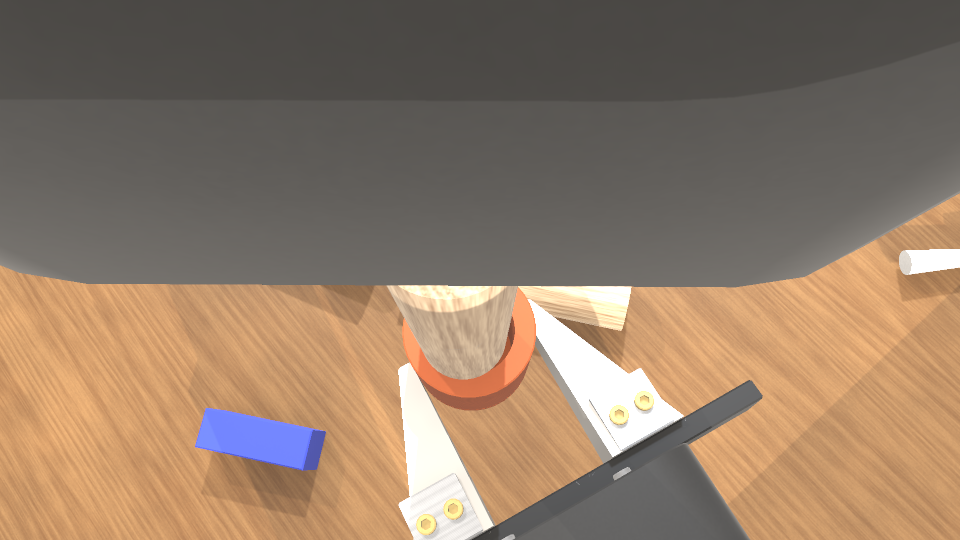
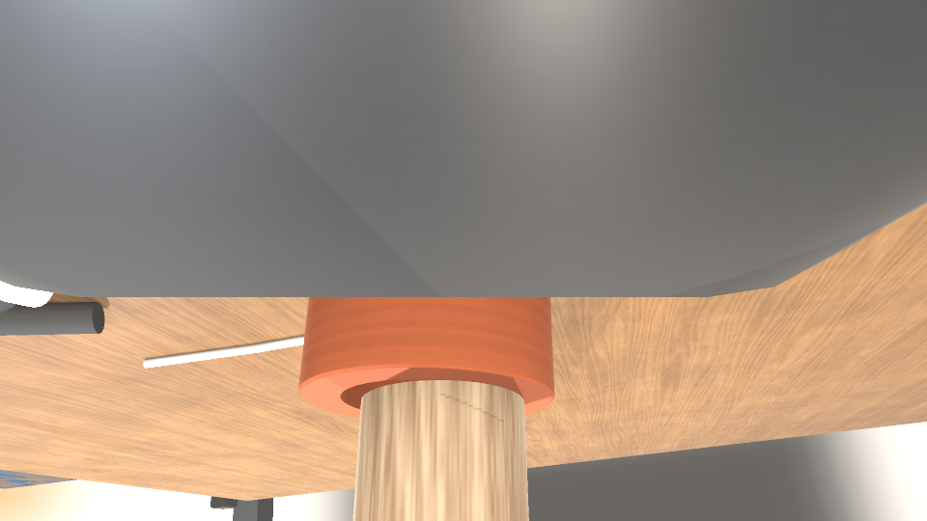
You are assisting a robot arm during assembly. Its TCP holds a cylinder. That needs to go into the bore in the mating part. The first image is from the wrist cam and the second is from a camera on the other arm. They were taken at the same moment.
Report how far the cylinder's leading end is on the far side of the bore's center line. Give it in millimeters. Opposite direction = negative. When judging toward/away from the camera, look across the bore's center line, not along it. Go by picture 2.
-1.1

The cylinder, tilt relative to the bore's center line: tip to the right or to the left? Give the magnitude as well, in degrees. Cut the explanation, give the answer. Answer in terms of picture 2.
1° left

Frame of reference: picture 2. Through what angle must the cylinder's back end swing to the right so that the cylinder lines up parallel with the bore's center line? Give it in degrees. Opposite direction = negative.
-1

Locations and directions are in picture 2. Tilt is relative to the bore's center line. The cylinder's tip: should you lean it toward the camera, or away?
toward

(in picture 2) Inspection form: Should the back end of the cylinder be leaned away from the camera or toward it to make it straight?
The back end should be leaned 2° away from the camera.

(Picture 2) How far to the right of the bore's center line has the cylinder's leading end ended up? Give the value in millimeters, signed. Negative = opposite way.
2.2

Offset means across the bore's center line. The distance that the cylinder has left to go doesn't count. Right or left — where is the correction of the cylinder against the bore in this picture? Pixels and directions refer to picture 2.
Left
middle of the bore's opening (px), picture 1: x=469, y=329
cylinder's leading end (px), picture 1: x=463, y=336
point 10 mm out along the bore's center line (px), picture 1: x=468, y=321
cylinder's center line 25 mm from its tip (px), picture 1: x=460, y=318
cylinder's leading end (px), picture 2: x=442, y=403
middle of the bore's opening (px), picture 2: x=427, y=400
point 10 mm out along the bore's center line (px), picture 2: x=424, y=473
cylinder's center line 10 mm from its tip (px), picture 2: x=441, y=476
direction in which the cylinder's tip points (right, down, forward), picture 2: [0.00, -0.89, 0.45]
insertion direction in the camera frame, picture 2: [0.01, -0.91, 0.41]
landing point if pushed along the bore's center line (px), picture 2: x=443, y=399
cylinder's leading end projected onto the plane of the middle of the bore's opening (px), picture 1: x=463, y=336

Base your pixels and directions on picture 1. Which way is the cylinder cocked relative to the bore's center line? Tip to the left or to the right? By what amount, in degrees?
0°
